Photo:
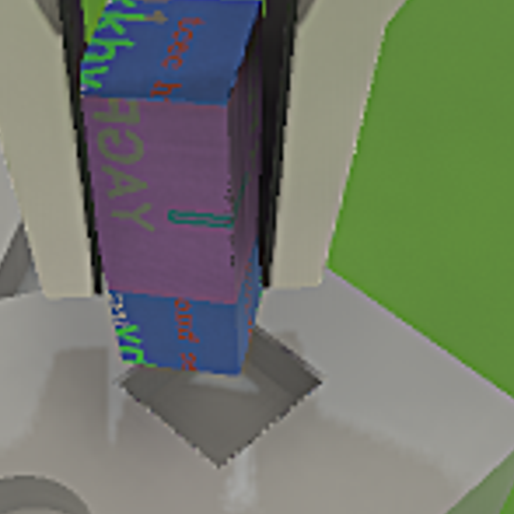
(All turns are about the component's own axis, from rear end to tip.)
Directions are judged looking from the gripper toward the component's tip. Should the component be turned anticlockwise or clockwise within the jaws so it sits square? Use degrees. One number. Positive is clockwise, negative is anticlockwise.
-16

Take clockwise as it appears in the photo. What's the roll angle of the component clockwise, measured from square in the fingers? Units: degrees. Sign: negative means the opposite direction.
16
